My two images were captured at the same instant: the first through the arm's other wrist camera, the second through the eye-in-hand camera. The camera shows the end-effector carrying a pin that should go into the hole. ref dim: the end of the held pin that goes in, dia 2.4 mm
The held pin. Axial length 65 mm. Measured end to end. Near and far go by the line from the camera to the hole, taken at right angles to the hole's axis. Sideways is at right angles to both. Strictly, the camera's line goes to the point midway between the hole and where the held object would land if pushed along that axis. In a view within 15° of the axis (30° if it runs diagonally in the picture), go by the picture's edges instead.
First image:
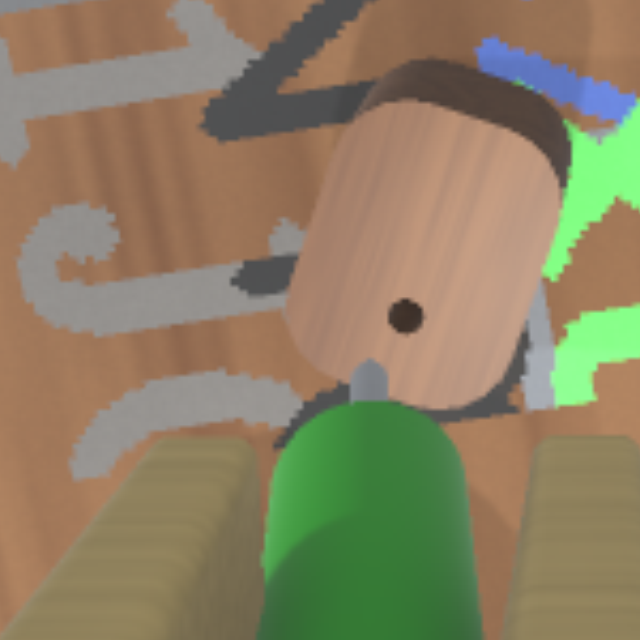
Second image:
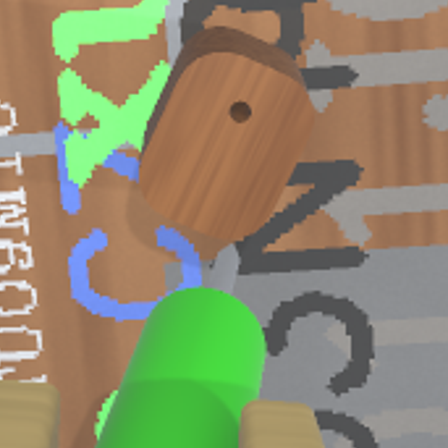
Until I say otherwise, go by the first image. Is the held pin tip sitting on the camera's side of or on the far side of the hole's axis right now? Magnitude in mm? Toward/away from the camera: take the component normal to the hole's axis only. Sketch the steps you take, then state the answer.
The first image: tip at (369, 360), hole at (405, 316)
The second image: tip at (232, 245), hole at (240, 112)
Let g be the gap along the axis, d the offset away from the first image's camera, and s the offset to the right in the first image
s ≈ -1.3 mm
In the first image it looks 3.5 mm out along the axis: 0.36 g + 0.93 d + 0.01 s = 3.5
In the second image it looks 14.0 mm out along the axis: 0.29 g - 0.79 d - 0.54 s = 14.0
Solving: g = 27.3 mm, d = -6.8 mm
Answer: 6.8 mm to the camera's side

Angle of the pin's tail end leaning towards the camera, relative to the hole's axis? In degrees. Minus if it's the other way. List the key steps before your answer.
Tip at (369, 360)
30 mm back along its center line: (369, 556)
If it were straight, that would be at (284, 565)
The difference has a component of 35.6 px towards the camera
At about 17.75 px/mm, that's 35.6 / 17.75 = 2.0 mm
Its tail end leans asin(2.0 / 30) = 4° that way, so its tip points away from the camera
Answer: 4

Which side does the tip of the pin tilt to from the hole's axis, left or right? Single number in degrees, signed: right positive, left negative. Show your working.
Tip at (369, 360)
30 mm back along its center line: (369, 556)
If it were straight, that would be at (284, 565)
The difference has a component of 75.2 px right
At about 19.03 px/mm, that's 75.2 / 19.03 = 4.0 mm
Its tail end leans asin(4.0 / 30) = 8° that way, so its tip points left
Answer: -8
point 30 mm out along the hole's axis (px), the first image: (345, 470)
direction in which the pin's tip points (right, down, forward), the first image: [-0.13, -0.16, 0.98]
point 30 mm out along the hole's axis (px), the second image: (251, 197)
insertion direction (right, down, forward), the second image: [0.04, -0.20, 0.98]
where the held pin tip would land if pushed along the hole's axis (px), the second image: (225, 159)
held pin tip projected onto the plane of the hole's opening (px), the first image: (420, 236)
